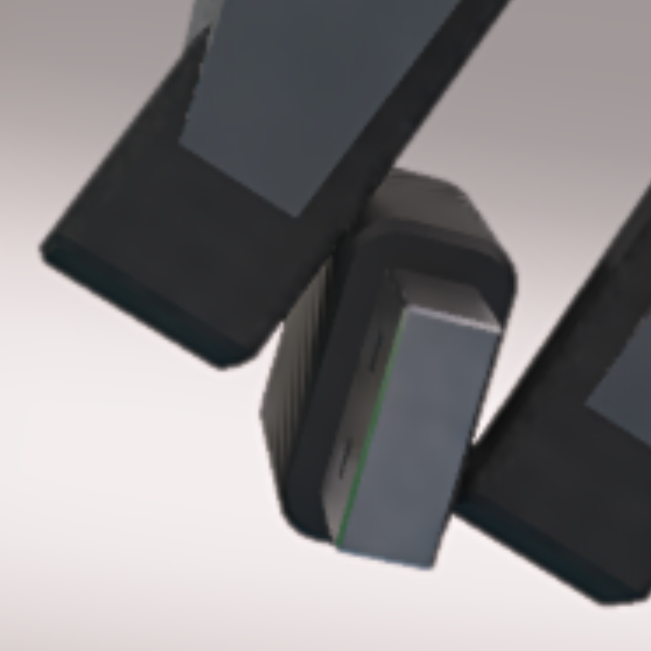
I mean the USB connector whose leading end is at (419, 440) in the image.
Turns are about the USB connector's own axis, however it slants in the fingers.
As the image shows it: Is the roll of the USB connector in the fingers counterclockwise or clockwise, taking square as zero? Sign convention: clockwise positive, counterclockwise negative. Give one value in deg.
-20
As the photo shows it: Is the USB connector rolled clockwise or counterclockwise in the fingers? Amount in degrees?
Counterclockwise, 20°
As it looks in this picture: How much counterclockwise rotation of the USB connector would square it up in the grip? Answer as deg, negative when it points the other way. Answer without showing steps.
-20
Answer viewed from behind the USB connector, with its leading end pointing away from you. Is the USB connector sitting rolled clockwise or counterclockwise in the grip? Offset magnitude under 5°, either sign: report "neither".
Clockwise
